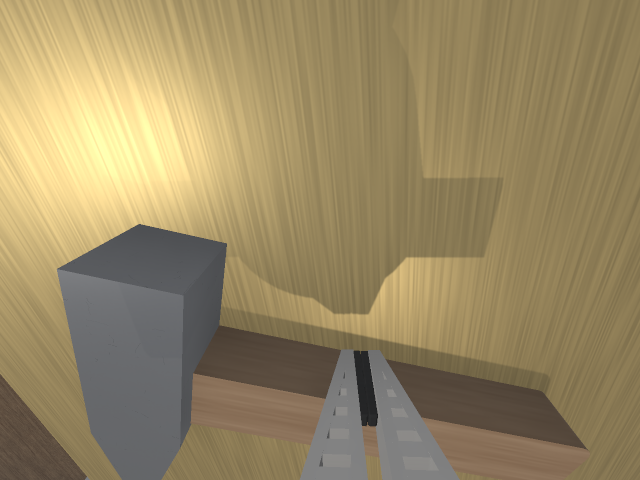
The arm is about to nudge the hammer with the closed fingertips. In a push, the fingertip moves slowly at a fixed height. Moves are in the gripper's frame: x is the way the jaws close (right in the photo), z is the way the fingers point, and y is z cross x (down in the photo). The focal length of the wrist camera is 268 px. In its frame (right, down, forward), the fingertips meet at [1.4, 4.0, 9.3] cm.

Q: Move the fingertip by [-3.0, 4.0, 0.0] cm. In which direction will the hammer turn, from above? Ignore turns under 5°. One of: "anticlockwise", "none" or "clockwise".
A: clockwise
